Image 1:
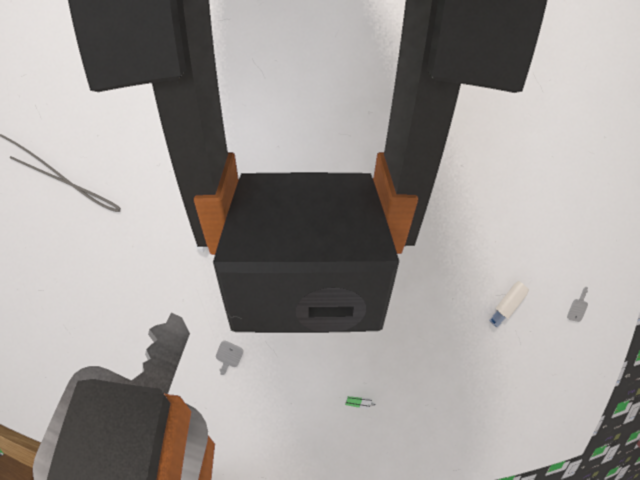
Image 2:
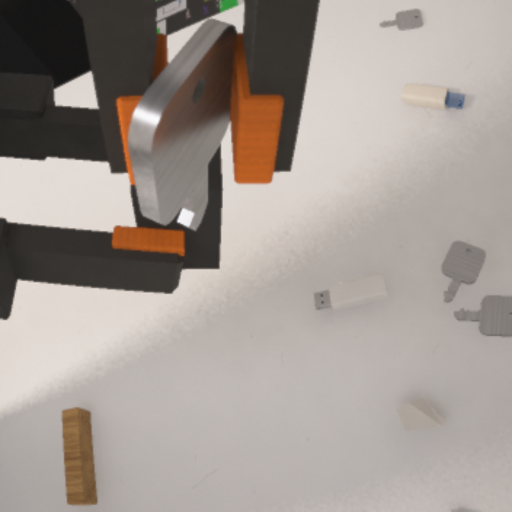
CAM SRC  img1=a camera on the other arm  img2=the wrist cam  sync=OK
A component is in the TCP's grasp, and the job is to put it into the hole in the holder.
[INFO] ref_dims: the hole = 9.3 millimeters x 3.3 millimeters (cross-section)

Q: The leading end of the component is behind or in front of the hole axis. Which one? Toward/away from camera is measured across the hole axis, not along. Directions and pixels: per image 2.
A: In front
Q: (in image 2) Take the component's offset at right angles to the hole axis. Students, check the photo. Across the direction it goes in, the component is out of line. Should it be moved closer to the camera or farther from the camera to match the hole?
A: Farther
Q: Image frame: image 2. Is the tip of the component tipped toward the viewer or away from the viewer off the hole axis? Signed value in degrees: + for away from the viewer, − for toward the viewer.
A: 6
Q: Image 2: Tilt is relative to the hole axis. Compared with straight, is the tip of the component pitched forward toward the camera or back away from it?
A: The tip is pitched back away from the camera.
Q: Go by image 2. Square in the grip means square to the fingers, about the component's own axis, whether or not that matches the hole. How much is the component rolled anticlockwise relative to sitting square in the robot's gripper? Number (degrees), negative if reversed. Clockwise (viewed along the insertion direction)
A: -27
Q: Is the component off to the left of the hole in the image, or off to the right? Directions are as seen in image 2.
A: It's off to the right.
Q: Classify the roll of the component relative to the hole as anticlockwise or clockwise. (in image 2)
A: Clockwise
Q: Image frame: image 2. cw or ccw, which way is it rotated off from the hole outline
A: cw
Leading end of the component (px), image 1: (175, 317)
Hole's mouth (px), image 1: (331, 311)
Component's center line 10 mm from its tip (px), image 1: (159, 355)
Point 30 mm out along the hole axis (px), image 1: (340, 455)
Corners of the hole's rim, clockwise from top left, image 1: (308, 306), (354, 306), (352, 316), (308, 317)
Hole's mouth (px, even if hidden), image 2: (185, 119)
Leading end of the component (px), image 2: (193, 223)
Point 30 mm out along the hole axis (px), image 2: (183, 18)
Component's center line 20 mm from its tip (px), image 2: (190, 167)
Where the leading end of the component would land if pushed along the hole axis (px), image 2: (193, 225)
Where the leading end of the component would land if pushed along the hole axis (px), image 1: (176, 315)
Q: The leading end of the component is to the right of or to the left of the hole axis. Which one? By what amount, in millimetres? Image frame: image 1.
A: Left, 32.6 mm
